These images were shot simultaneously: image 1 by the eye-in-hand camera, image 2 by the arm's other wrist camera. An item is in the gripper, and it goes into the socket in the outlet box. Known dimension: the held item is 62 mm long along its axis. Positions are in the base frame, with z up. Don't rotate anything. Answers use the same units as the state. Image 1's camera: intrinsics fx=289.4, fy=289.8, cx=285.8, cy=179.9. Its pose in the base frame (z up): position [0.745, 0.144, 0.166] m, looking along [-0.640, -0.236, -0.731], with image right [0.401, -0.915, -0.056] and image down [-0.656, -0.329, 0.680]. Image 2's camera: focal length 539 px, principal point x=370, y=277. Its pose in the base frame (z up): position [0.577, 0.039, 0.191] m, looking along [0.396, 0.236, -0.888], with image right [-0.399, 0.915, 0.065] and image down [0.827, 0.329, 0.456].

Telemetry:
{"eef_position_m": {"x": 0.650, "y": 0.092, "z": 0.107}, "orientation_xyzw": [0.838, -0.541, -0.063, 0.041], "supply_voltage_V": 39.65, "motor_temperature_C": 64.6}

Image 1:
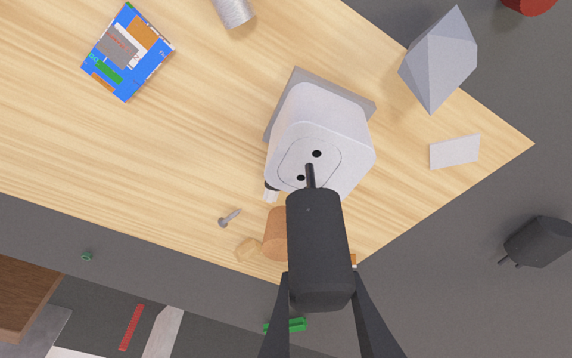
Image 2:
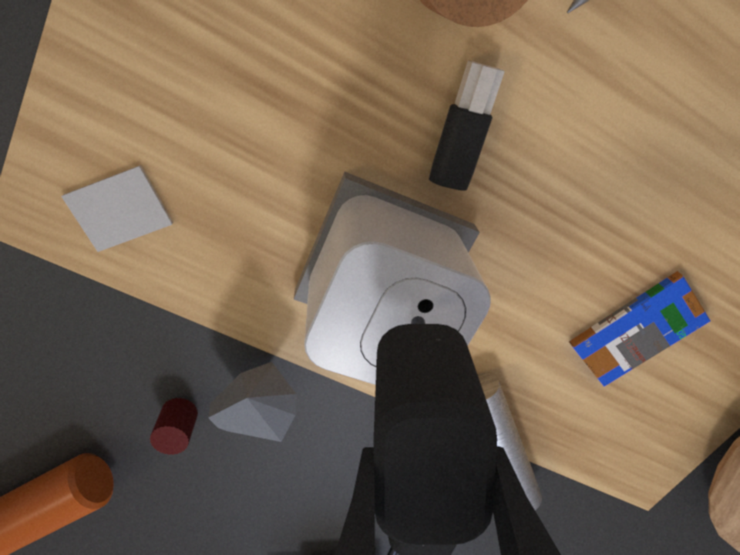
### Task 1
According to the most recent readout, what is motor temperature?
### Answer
64.6 C

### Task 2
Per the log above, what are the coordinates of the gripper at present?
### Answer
{"x": 0.650, "y": 0.092, "z": 0.107}

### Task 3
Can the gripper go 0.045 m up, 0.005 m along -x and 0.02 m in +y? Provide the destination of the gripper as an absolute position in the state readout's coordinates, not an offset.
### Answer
{"x": 0.645, "y": 0.112, "z": 0.152}
